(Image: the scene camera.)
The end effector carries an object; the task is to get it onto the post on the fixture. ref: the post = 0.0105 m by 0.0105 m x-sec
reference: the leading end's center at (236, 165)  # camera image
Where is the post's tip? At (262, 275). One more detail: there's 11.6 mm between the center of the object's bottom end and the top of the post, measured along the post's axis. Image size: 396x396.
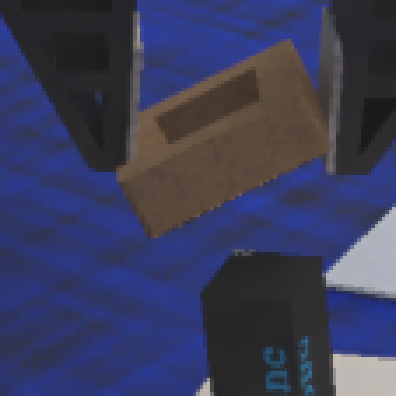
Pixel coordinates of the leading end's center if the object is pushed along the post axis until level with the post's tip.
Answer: (246, 260)
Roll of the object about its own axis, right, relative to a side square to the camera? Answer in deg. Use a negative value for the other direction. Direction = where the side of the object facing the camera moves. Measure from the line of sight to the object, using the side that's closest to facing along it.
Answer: -6
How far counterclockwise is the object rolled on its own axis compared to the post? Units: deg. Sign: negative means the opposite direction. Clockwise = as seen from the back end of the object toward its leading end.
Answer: +26
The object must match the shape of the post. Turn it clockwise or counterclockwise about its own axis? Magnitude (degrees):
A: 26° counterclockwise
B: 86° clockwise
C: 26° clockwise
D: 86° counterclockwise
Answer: C
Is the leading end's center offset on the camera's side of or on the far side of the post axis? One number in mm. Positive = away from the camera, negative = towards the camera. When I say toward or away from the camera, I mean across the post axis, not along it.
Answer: +3.9
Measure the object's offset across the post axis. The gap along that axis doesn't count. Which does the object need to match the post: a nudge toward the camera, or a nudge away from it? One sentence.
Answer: It needs a nudge toward the camera.
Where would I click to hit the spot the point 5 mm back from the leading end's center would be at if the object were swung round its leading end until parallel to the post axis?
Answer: (232, 123)
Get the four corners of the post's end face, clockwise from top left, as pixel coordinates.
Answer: (234, 249), (323, 256), (290, 301), (199, 293)
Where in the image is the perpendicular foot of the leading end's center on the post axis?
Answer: (252, 179)
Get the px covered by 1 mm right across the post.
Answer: 9.2
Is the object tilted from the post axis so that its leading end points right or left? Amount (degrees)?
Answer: Right, 21°
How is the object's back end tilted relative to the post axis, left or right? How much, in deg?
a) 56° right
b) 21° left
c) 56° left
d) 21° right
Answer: b
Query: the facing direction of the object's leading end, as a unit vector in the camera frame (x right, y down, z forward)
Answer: [0.44, 0.87, 0.24]
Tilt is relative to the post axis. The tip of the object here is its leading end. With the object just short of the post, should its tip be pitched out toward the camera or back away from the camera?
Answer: Back away from the camera
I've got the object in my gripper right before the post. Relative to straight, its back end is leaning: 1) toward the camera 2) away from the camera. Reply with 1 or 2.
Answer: 2
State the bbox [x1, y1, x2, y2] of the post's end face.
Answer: [199, 249, 323, 301]
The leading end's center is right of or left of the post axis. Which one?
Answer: Left
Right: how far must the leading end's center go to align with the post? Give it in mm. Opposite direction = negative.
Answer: +1.5
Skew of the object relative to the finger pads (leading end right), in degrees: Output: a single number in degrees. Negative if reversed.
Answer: +29
